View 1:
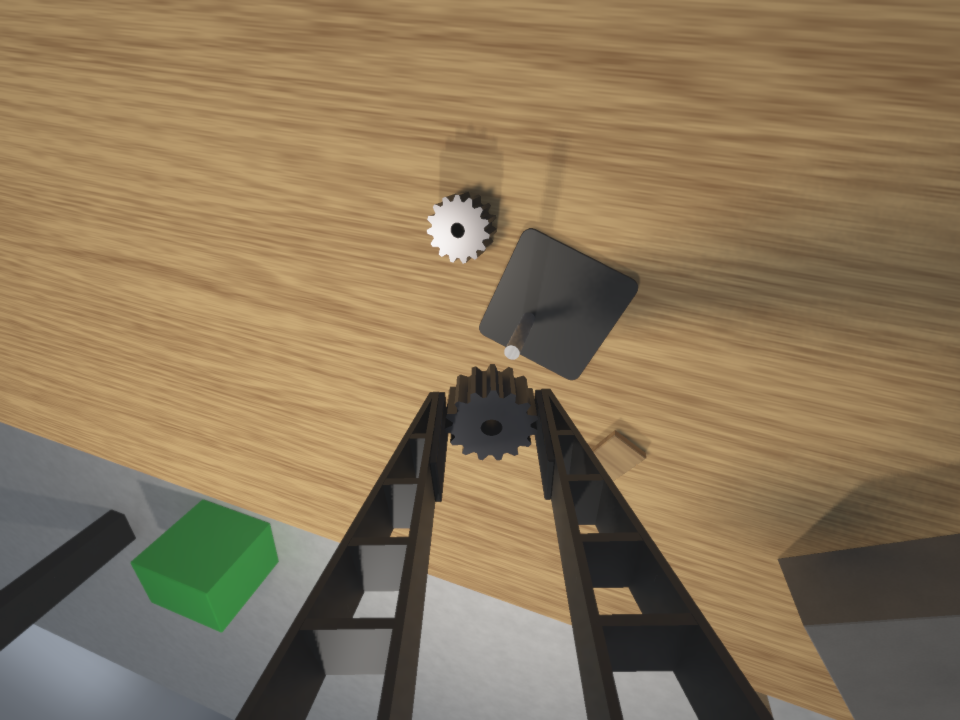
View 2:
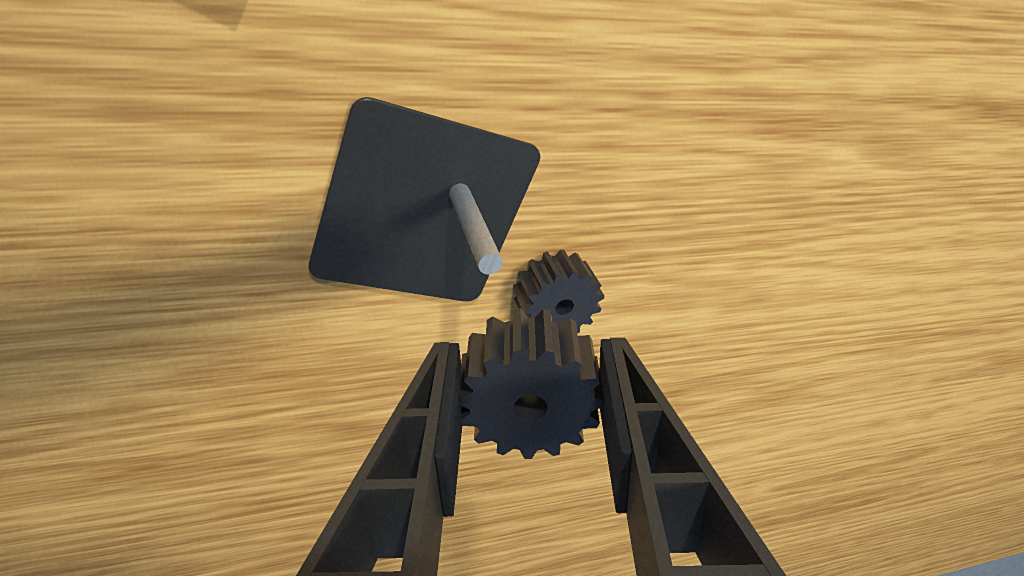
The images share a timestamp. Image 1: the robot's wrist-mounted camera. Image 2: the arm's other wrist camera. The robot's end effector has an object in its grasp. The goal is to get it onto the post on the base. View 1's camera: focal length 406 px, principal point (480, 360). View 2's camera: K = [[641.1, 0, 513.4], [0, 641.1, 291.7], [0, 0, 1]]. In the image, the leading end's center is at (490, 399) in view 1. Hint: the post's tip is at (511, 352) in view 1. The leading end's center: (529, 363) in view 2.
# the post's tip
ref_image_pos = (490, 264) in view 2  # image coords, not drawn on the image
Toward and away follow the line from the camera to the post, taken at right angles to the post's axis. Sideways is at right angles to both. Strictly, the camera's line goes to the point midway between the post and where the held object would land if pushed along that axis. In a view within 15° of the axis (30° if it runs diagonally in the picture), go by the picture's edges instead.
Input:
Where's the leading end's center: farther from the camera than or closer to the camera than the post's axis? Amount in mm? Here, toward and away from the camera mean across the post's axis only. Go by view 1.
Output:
0.9 mm closer
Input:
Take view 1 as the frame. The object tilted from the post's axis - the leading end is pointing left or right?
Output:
left
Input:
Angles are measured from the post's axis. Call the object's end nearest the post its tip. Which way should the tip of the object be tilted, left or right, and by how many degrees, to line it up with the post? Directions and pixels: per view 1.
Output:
Right, 17 degrees
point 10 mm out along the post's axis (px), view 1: (506, 362)
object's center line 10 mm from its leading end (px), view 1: (491, 417)
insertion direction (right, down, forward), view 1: [0.28, -0.46, 0.84]
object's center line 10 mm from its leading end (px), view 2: (530, 391)
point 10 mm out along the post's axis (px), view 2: (499, 284)
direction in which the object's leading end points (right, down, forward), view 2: [0.00, -0.55, 0.84]
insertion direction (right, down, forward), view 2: [-0.27, -0.59, 0.76]
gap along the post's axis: 41.3 mm
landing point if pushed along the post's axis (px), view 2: (487, 266)
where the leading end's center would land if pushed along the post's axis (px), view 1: (513, 351)
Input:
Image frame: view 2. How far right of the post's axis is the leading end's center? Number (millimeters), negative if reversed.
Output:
-1.1
